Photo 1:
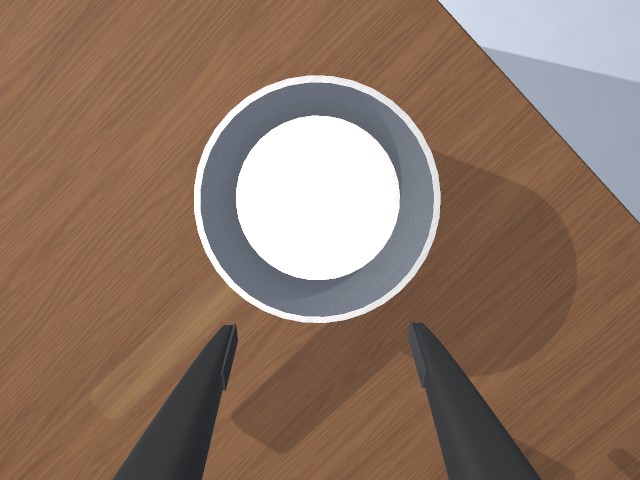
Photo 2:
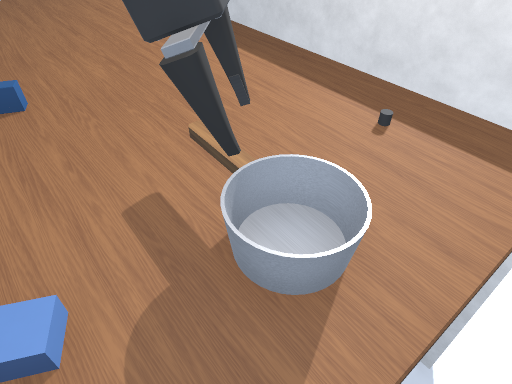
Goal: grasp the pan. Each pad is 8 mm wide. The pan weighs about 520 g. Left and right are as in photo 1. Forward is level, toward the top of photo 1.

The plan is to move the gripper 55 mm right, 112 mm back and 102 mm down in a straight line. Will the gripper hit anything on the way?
No
